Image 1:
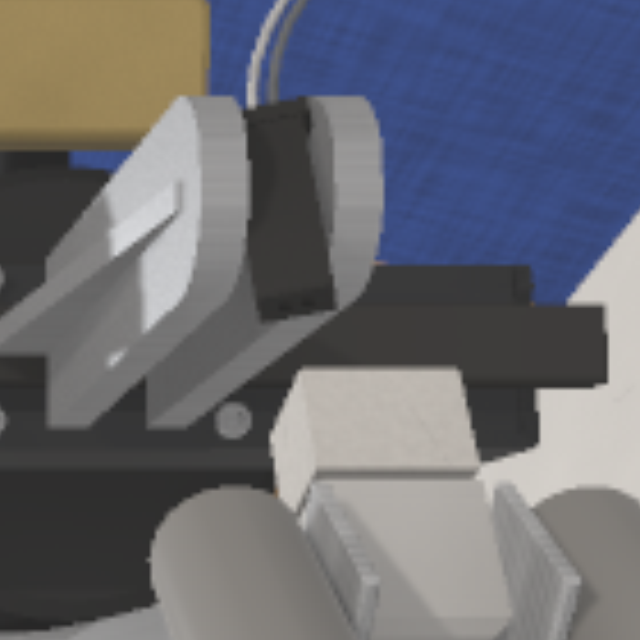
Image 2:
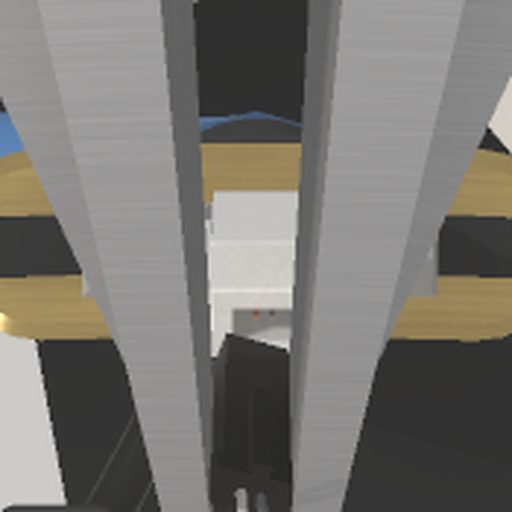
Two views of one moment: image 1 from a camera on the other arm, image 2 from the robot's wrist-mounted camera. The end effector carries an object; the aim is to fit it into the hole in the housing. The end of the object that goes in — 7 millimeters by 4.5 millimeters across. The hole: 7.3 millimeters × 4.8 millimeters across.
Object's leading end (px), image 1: [296, 304]
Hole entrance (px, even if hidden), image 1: [360, 400]
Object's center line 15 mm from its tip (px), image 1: [274, 176]
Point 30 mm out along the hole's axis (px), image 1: [309, 124]
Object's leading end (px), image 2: [250, 354]
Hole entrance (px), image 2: [263, 325]
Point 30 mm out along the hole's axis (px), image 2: [265, 499]
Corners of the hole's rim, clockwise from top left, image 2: [232, 309], [294, 309], [293, 341], [233, 340]
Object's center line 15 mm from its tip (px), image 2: [250, 447]
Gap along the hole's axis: 14.9 mm
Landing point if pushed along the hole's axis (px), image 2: [250, 276]
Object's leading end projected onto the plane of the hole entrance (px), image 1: [320, 445]

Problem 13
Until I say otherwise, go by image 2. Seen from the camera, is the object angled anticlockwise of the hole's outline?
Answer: No

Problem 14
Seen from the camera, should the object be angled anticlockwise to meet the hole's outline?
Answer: Yes

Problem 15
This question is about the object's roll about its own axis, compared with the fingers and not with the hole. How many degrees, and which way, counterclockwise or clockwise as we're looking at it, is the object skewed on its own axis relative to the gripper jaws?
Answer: 19 degrees clockwise

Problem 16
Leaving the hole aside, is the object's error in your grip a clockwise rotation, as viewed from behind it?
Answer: Yes

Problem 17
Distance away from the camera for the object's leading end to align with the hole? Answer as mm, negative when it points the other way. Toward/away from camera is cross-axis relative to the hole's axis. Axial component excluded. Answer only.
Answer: 7.2

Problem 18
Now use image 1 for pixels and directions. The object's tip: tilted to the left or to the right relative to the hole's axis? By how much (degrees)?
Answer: 0 degrees
